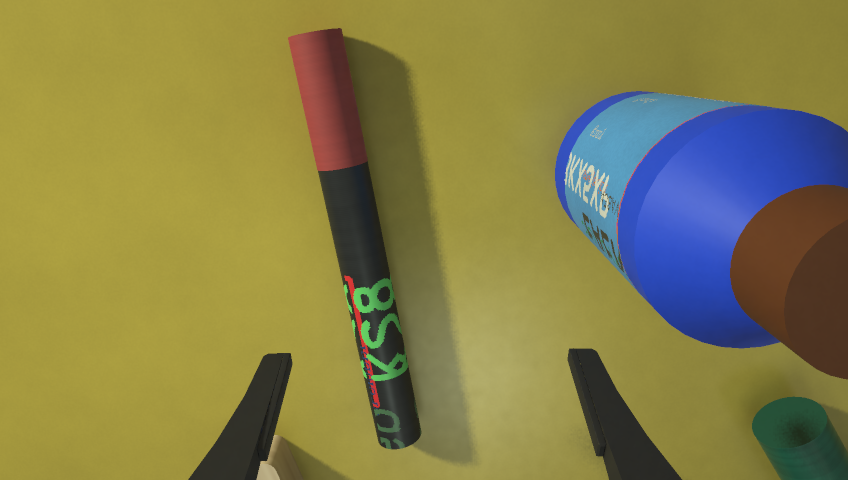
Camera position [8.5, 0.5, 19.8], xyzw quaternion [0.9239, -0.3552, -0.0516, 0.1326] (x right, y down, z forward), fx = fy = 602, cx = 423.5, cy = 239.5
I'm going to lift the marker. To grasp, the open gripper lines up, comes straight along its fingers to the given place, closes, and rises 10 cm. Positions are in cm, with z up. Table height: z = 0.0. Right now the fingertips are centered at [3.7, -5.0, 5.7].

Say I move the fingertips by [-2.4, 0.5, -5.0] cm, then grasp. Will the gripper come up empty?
No.
